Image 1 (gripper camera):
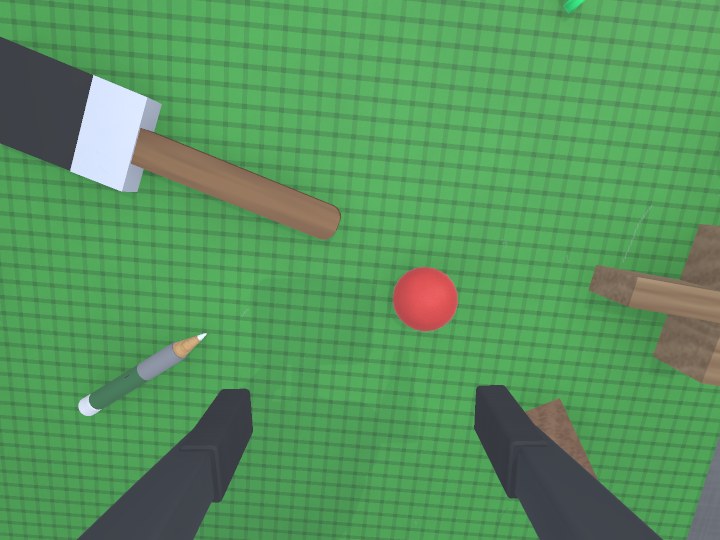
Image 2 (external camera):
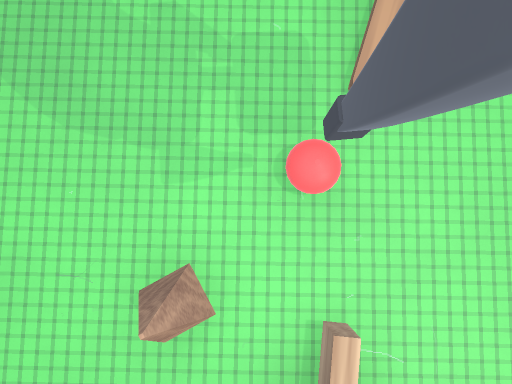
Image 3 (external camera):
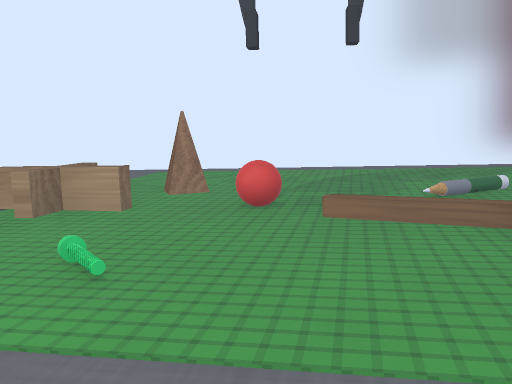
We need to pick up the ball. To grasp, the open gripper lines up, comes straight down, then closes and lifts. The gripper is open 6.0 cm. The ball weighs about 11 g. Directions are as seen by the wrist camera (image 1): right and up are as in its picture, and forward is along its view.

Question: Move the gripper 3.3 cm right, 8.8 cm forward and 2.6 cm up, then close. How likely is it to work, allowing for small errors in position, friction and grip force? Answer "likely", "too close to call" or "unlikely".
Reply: likely
